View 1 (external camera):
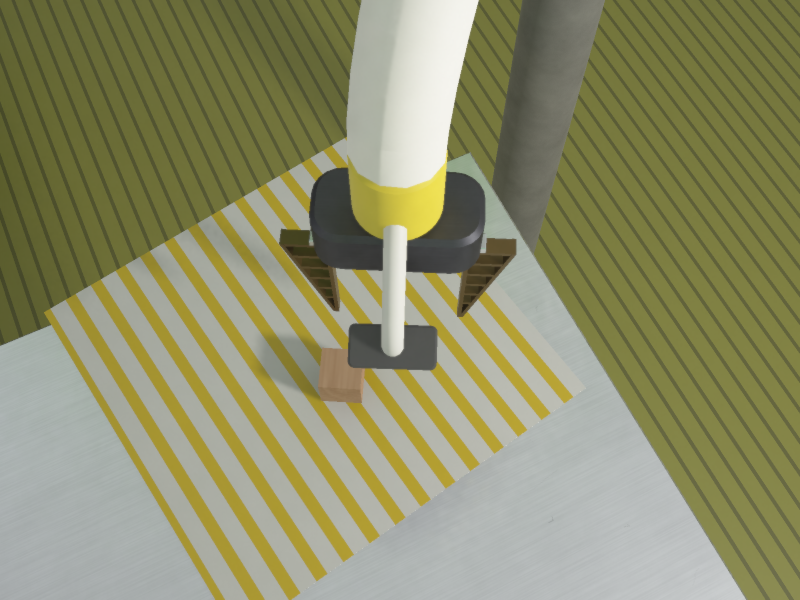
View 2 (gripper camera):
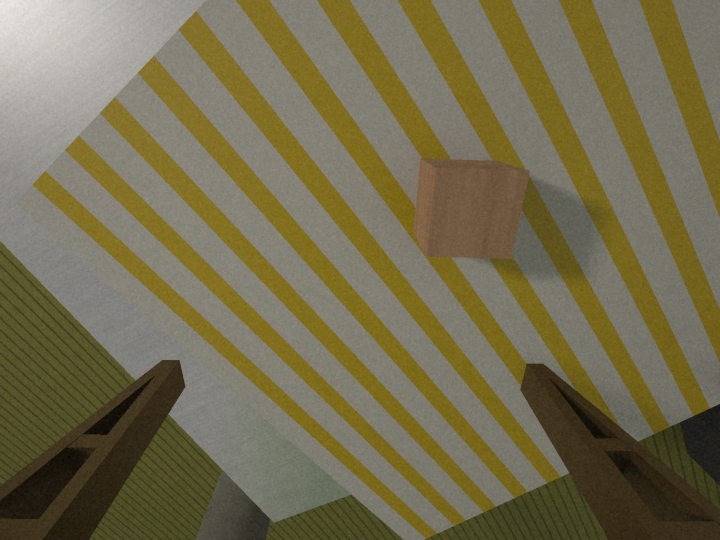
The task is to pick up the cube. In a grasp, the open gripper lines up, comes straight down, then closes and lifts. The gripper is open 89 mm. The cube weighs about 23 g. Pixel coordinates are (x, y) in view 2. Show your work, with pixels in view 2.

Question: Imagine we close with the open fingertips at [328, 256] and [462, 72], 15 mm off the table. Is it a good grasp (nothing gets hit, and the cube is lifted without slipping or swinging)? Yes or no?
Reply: Way in: clear.
Between the pads: nothing. They close 5 mm to the side of it.
Answer: No
